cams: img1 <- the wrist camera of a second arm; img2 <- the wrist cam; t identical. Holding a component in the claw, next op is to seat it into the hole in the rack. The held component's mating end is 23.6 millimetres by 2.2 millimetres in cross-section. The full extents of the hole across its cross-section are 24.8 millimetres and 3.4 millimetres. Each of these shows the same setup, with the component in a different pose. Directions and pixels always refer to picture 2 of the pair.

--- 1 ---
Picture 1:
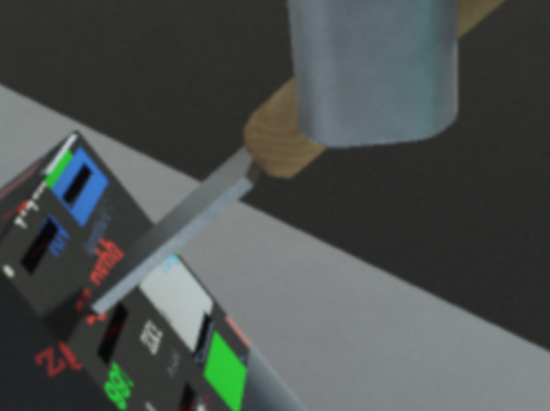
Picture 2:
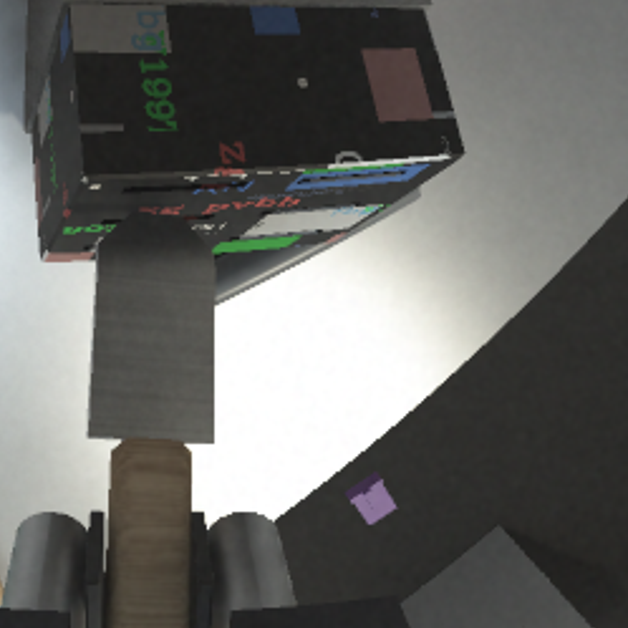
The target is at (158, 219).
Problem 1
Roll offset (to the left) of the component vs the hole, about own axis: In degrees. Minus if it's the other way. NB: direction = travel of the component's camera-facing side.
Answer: 0
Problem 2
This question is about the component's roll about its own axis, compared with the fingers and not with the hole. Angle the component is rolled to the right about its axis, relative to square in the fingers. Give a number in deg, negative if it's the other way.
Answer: +12
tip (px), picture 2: (157, 214)
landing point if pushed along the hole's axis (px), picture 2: (156, 209)

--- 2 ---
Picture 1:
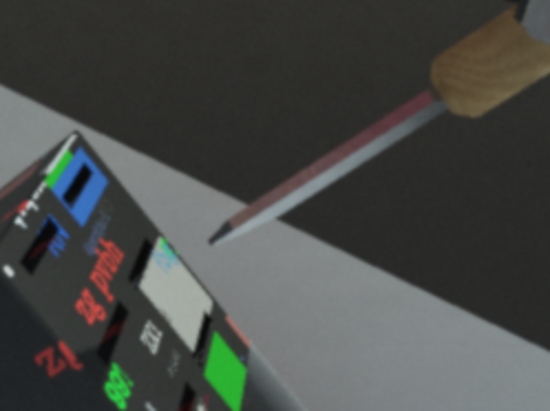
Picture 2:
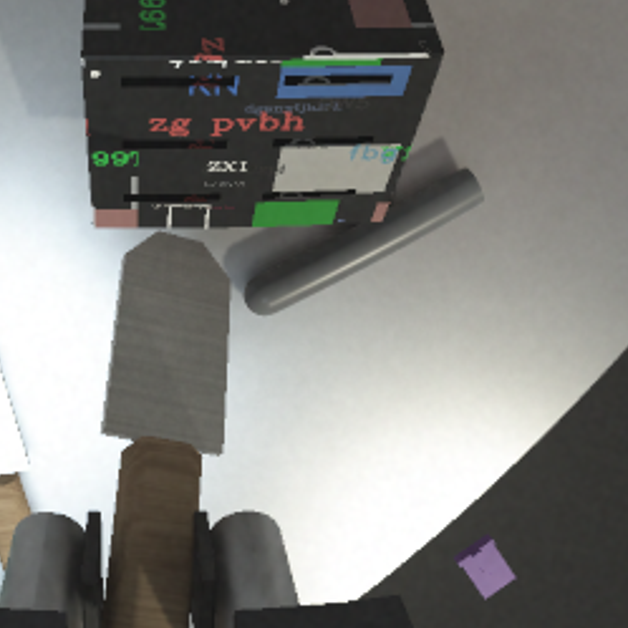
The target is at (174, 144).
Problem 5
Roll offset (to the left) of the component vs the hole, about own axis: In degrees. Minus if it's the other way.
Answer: -20
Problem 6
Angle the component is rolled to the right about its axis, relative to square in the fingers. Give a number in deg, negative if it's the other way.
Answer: +20
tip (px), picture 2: (179, 237)
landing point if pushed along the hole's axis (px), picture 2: (175, 136)

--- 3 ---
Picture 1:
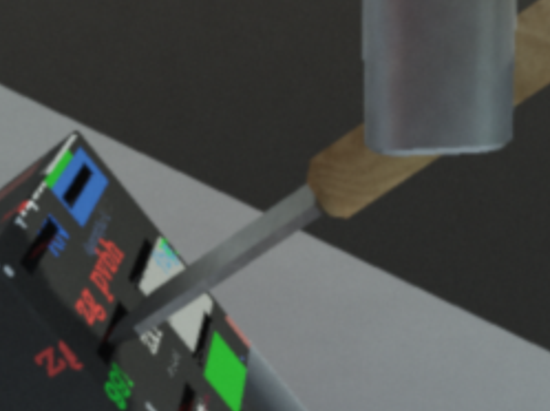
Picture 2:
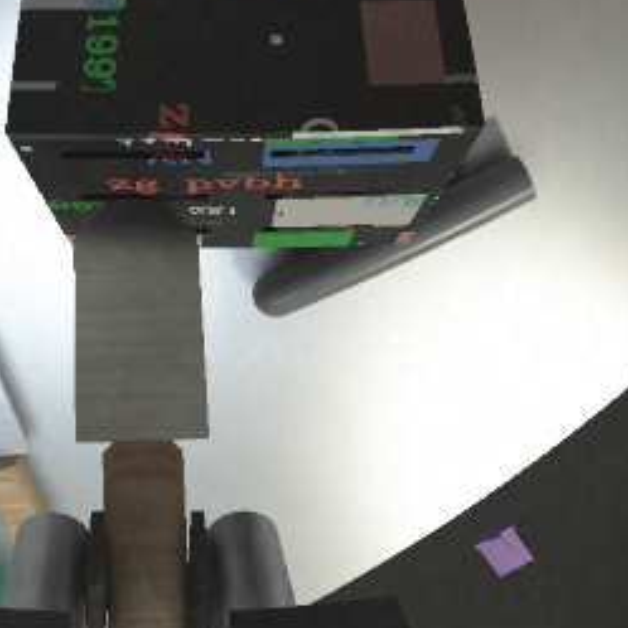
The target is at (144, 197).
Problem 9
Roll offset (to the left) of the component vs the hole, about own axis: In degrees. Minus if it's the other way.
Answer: -5
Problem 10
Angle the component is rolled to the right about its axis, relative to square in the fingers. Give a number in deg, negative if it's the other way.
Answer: 0
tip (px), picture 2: (134, 200)
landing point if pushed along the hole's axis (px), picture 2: (134, 197)
